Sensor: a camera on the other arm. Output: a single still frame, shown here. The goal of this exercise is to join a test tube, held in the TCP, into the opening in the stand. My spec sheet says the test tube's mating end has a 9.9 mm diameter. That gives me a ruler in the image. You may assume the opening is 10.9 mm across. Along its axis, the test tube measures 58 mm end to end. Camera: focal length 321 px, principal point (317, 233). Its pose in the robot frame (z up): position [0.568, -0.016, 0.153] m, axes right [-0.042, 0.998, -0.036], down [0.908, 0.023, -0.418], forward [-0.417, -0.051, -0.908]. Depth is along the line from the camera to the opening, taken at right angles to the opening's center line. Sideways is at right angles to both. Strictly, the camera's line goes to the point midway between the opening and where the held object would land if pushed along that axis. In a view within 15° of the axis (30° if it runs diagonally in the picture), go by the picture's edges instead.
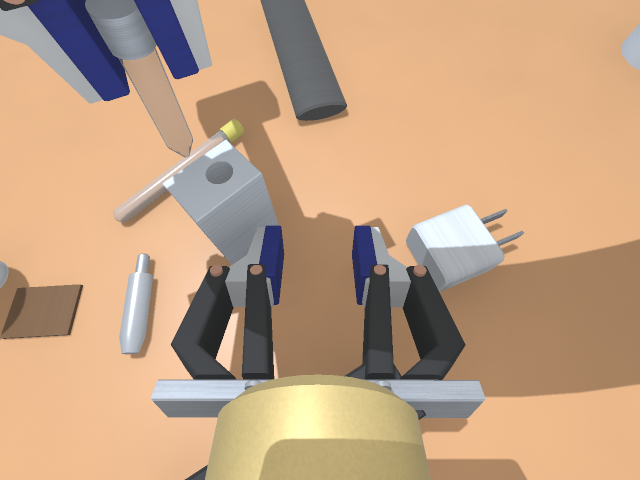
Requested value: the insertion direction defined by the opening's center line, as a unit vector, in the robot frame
[0.00, 0.00, -1.00]
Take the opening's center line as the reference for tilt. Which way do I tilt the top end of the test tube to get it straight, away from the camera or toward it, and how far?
Away from the camera, 5 degrees
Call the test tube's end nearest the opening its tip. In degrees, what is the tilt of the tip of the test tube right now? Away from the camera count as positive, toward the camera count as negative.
+5°
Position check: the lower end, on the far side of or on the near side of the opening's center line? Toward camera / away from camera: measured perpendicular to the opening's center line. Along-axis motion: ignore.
far side
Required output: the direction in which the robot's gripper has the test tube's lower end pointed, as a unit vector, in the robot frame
[-0.03, -0.12, -0.99]
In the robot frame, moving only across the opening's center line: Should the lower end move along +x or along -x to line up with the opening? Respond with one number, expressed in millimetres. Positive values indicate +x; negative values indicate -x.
+6.6
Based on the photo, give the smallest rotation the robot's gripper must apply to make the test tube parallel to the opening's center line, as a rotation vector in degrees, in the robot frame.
[7, -1, 0]
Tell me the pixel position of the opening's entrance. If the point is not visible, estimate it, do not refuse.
(219, 172)
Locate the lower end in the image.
(186, 155)
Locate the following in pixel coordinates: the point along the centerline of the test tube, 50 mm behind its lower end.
(128, 34)
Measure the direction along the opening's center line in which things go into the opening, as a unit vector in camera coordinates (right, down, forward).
[0.04, 0.42, 0.91]
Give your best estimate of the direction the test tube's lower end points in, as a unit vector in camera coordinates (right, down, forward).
[-0.08, 0.39, 0.92]
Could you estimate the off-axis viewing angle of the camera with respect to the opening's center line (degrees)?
40°
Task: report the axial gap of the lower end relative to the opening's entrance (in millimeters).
2.2 mm
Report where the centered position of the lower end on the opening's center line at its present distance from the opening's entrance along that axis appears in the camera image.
(217, 169)
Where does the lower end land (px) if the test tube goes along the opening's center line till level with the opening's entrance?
(188, 158)
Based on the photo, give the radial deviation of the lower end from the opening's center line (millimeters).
15.3 mm
